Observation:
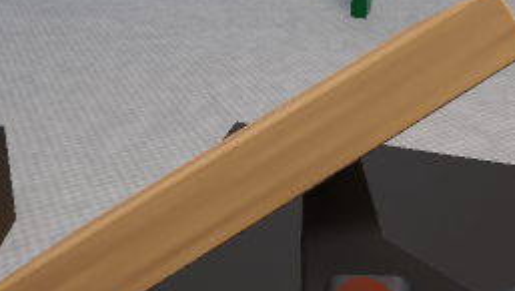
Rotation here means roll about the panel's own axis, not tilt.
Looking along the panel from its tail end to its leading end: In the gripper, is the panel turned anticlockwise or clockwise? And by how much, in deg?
31.9° anticlockwise

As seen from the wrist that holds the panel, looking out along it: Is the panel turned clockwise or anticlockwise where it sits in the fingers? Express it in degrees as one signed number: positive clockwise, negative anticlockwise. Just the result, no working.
-31.9
